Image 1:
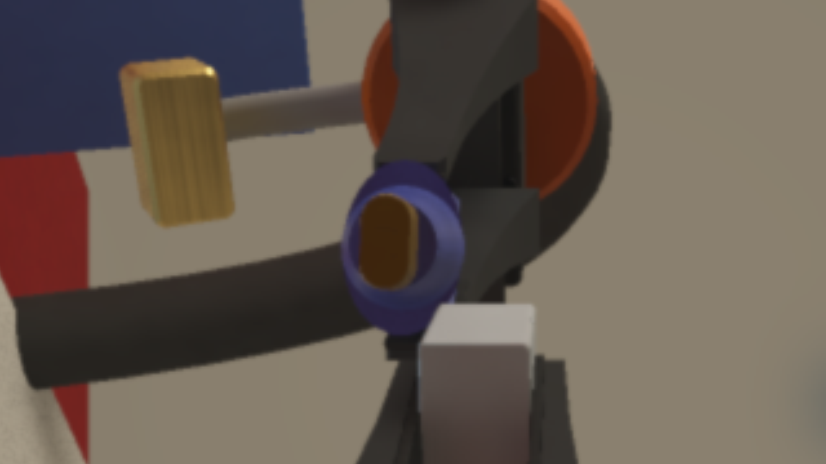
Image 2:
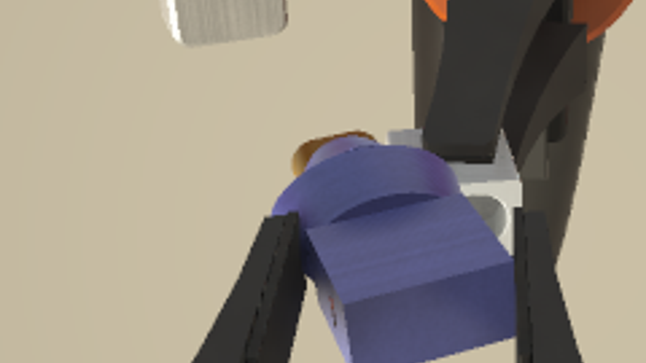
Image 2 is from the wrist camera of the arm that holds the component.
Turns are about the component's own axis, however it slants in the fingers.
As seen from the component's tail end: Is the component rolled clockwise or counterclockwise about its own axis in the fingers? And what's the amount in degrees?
counterclockwise, 3°
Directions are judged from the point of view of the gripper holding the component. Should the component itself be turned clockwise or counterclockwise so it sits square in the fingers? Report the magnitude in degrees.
clockwise, 3°
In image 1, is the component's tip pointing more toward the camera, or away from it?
toward
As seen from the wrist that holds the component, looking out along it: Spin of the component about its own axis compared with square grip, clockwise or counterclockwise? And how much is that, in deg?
counterclockwise, 3°
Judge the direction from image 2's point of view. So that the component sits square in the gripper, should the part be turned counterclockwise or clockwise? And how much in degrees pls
clockwise, 3°
